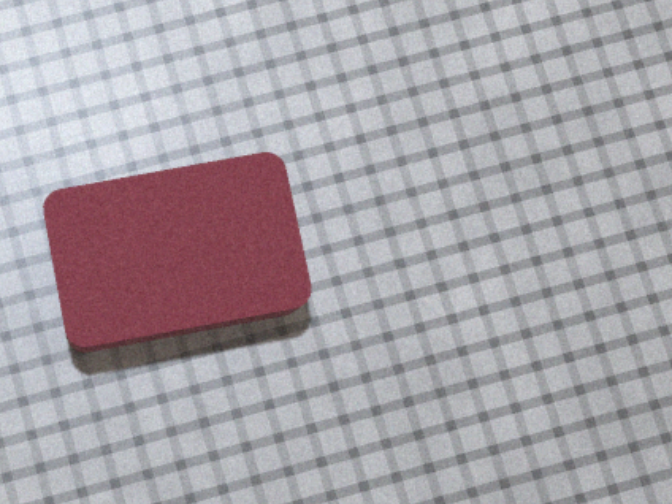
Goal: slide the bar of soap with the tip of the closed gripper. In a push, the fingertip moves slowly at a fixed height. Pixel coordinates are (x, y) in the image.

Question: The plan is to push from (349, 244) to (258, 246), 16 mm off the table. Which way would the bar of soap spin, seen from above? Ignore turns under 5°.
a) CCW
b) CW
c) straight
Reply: c
